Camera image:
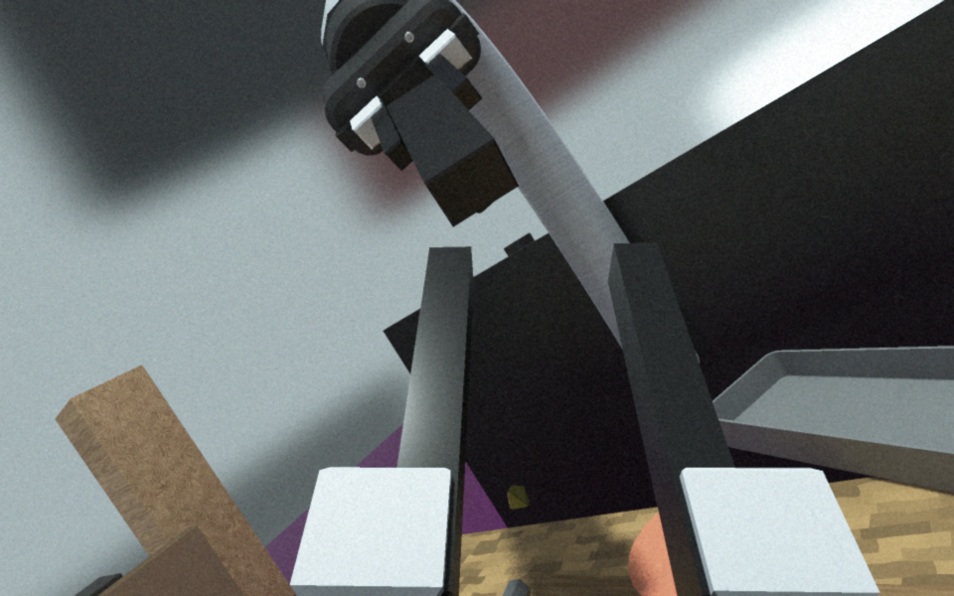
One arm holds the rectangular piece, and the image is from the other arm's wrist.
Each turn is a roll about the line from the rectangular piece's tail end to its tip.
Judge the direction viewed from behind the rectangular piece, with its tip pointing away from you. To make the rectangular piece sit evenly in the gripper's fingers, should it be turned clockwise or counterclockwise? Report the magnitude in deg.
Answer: 10° clockwise
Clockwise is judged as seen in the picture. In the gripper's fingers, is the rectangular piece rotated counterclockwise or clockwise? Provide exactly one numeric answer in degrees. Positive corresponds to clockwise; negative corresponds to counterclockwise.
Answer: 10
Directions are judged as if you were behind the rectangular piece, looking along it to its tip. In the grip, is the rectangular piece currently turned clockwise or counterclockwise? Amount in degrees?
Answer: 10° counterclockwise
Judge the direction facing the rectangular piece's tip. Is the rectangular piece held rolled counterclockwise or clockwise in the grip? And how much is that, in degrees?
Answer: 10° clockwise
